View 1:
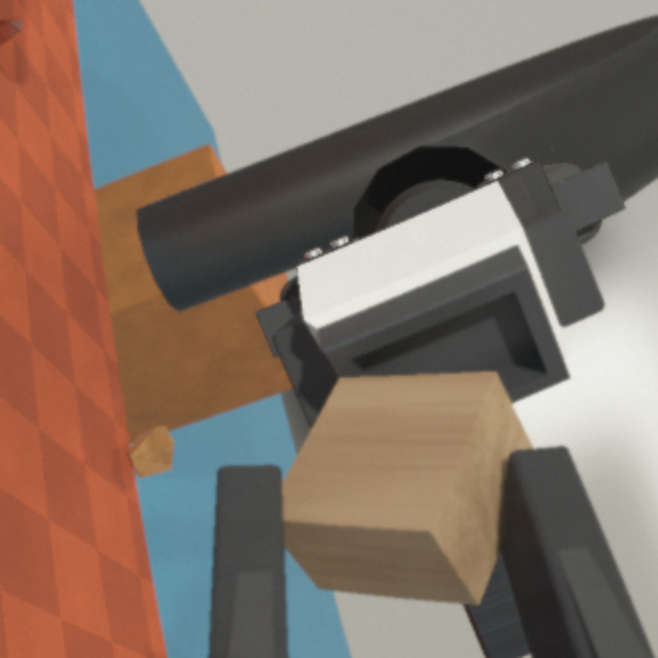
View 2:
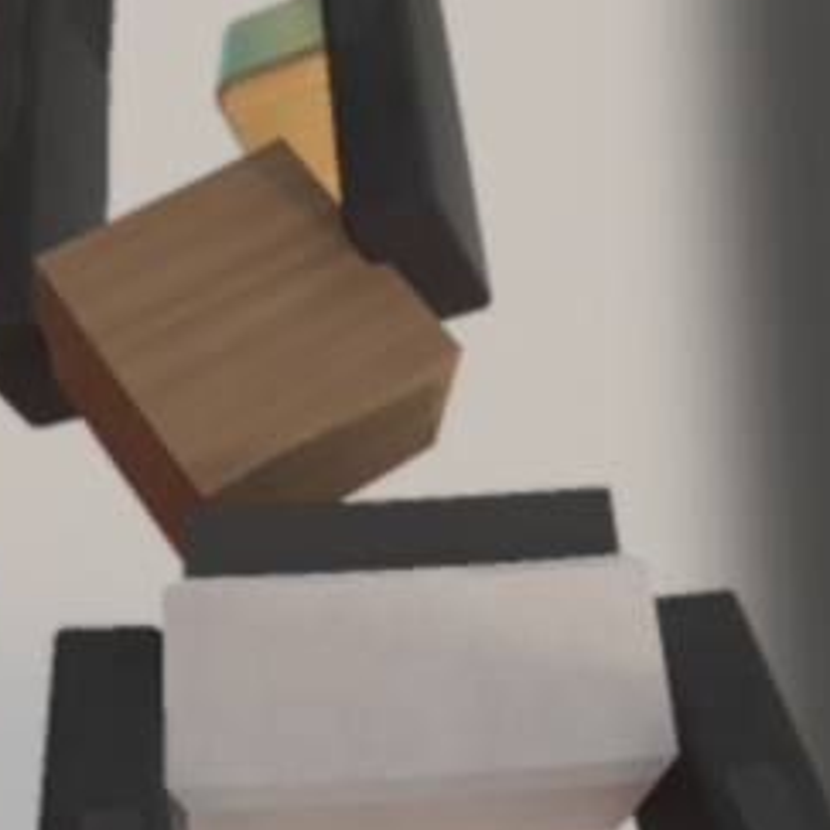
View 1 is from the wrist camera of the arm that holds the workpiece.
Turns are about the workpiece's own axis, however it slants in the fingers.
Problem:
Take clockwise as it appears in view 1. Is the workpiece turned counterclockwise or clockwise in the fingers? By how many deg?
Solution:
counterclockwise, 29 degrees
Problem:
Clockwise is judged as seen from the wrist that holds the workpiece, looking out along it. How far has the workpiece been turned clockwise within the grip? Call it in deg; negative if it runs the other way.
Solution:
-29
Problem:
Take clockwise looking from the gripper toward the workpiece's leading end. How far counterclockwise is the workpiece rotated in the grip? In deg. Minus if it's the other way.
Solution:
29
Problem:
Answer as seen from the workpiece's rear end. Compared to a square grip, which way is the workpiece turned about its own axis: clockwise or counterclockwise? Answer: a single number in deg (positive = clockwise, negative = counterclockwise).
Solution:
-29
